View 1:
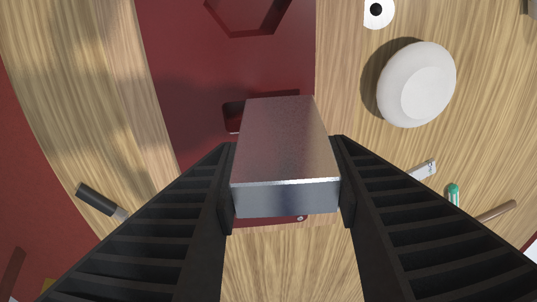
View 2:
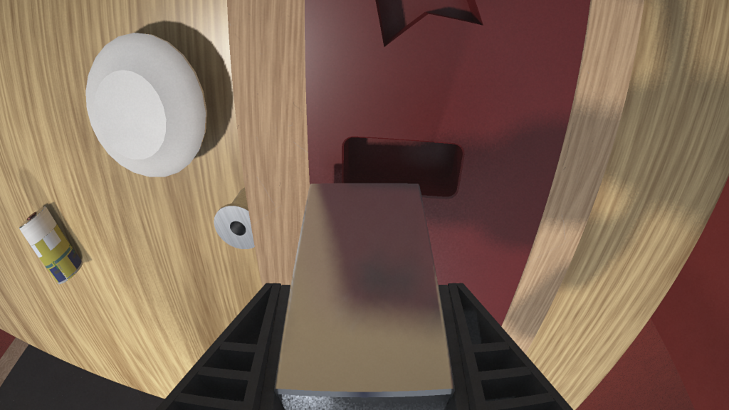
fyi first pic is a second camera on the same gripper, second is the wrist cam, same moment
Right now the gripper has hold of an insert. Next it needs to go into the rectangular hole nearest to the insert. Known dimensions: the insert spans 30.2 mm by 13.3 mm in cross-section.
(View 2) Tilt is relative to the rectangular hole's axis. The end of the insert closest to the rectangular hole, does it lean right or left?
It leans left.
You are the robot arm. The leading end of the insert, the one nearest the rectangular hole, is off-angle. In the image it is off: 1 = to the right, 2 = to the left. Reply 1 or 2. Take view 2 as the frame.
2
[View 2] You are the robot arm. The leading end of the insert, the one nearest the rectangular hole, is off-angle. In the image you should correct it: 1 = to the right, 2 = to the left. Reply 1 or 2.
1
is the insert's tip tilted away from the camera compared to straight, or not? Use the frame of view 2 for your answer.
no
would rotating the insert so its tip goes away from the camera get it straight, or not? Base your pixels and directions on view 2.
yes
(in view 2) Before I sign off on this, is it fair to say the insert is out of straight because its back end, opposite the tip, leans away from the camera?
Yes
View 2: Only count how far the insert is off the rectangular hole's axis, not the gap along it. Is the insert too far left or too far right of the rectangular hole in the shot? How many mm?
Left, 10.1 mm
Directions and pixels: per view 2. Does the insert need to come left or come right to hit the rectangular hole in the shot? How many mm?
Right, 10.1 mm
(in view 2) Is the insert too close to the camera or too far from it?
Too far
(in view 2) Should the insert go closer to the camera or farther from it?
Closer
